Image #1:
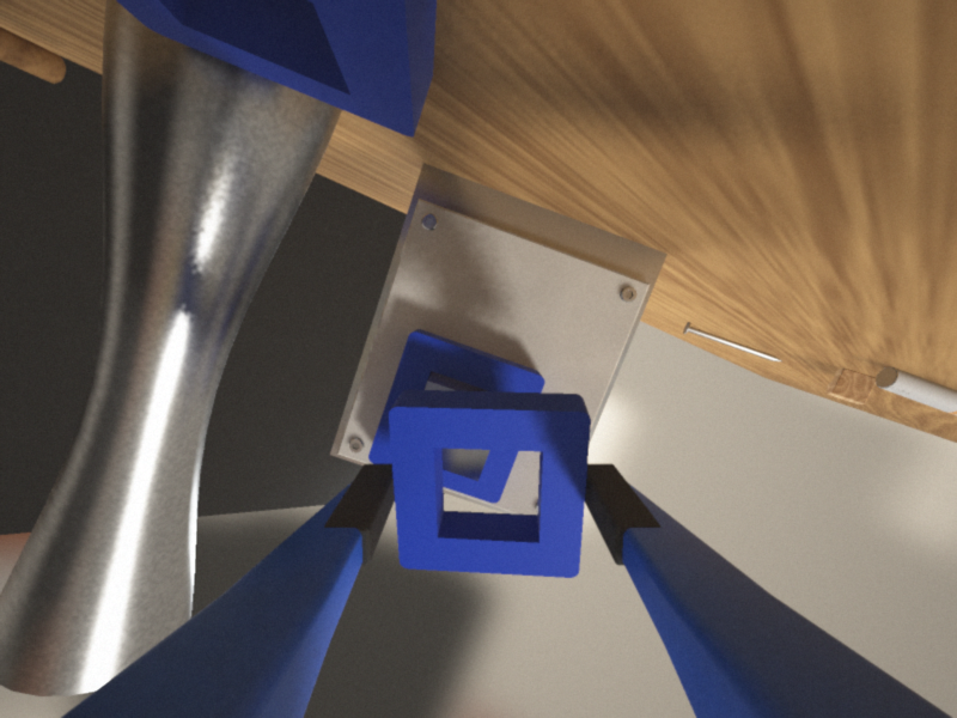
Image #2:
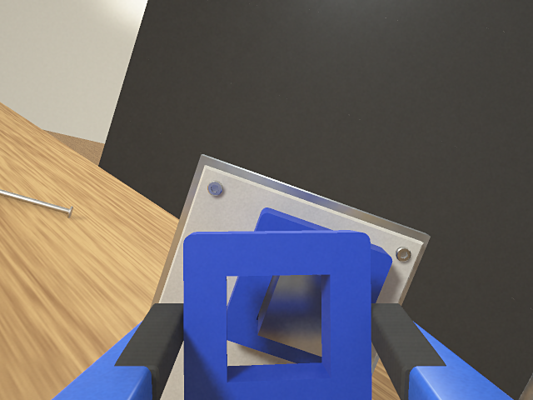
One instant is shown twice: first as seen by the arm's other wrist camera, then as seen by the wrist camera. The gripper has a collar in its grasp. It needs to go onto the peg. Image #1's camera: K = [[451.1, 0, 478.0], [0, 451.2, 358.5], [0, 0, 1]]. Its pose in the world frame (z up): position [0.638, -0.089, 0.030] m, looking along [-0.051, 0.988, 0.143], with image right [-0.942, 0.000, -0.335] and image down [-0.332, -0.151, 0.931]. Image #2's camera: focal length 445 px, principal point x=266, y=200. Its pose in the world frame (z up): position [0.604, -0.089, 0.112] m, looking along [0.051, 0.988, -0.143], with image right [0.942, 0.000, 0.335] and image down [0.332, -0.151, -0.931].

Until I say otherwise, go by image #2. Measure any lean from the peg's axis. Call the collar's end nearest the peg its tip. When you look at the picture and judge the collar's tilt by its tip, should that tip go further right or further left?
The tip should go further right.

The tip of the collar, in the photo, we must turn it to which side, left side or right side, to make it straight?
right

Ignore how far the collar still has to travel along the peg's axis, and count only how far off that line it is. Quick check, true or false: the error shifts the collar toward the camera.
True

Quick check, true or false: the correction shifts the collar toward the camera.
False

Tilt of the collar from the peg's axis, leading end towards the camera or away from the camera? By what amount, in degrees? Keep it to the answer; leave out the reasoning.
Away, 9 deg

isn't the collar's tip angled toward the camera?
no

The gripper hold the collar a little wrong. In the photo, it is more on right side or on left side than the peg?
Left side

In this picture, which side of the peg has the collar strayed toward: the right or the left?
It has strayed toward the left.

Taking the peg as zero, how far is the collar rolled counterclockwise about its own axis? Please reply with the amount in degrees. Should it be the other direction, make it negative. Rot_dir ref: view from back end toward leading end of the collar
+20

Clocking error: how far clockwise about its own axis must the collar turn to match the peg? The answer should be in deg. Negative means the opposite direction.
+20
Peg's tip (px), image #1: x=453, y=432
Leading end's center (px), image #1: x=490, y=471
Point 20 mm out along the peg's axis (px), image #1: x=448, y=459
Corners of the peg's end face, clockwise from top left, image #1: x=427, y=380, x=505, y=407, x=478, y=481, x=401, y=455
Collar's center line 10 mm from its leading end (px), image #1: x=487, y=496
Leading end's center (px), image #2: x=274, y=316
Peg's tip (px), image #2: x=308, y=312
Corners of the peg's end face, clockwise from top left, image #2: x=284, y=263, x=359, y=289, x=331, y=359, x=257, y=335
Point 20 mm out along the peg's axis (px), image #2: x=316, y=346
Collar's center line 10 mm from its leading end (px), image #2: x=279, y=327
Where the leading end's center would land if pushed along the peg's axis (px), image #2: x=273, y=294
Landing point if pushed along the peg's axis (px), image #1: x=489, y=450
